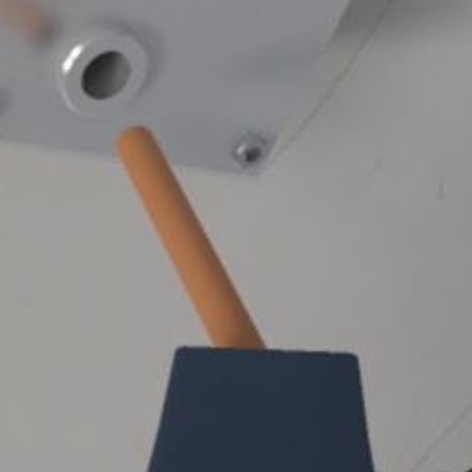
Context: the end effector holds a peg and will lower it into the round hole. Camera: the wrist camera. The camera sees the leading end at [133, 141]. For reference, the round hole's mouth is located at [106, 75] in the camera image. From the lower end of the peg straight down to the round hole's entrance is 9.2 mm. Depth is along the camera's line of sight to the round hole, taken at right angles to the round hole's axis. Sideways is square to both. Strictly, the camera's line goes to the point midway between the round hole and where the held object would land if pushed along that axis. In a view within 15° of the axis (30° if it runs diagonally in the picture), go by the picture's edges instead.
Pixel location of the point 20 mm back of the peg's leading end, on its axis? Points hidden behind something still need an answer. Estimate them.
[194, 258]

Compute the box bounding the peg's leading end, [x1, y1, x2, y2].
[114, 124, 153, 158]

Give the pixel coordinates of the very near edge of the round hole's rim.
[93, 58]

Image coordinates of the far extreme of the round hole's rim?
[119, 91]

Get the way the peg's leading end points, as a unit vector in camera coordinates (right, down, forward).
[-0.32, -0.69, 0.65]

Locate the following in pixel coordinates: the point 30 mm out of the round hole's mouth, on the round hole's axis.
[237, 236]

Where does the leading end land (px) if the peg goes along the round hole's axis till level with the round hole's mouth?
[97, 95]

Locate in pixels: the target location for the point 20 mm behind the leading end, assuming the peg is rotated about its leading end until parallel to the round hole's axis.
[222, 252]

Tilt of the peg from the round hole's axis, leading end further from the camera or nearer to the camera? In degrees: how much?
5 degrees further

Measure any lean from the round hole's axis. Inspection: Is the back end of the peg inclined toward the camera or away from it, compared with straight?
The back end is inclined 5° toward the camera.

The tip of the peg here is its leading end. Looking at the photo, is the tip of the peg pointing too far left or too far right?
It's pointing too far right.

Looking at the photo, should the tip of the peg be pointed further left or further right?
It should be pointed further left.

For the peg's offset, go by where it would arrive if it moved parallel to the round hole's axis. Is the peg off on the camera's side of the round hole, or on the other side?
the other side

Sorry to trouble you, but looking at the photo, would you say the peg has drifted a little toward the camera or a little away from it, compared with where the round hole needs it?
away

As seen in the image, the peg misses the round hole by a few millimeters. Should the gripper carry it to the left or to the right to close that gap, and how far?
To the right, 2.1 mm

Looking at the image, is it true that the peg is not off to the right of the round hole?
Yes
